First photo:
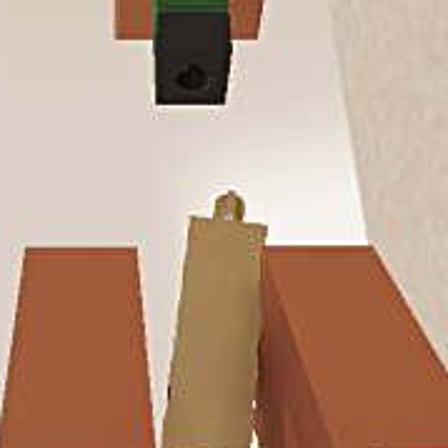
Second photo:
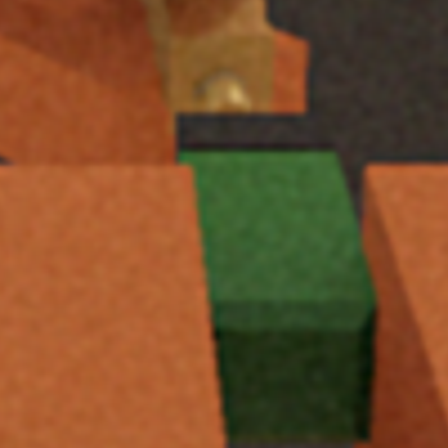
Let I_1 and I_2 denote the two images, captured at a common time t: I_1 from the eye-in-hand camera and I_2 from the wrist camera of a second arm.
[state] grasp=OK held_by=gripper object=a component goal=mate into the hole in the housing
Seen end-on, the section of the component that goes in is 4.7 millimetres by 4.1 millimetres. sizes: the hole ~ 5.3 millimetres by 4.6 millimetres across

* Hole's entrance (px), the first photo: (193, 80)
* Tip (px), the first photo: (230, 202)
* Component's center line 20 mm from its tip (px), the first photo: (217, 330)
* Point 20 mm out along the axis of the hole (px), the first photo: (200, 196)
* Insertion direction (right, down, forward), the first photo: [-0.02, -0.82, 0.57]
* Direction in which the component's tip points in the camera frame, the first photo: [0.13, -0.77, 0.62]
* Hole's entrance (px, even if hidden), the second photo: (247, 171)
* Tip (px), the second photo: (231, 121)
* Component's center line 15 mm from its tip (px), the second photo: (210, 43)
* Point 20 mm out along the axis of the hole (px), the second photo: (231, 84)
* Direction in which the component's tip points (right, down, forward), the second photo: [0.07, 0.48, -0.88]
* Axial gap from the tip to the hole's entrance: 20.9 mm
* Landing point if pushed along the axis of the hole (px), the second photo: (247, 215)
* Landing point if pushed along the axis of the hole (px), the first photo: (220, 80)

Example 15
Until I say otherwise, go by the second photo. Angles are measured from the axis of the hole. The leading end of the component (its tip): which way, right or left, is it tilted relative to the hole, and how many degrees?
Right, 2°

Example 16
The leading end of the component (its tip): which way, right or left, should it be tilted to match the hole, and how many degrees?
Left, 2°

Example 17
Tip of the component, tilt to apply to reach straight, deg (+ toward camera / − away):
9°

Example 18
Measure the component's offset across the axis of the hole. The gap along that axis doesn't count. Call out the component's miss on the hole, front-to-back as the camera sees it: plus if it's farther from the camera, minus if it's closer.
+3.7 mm

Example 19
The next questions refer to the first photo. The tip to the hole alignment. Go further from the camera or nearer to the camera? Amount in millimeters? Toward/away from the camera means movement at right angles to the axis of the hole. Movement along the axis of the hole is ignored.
Nearer, 0.6 mm
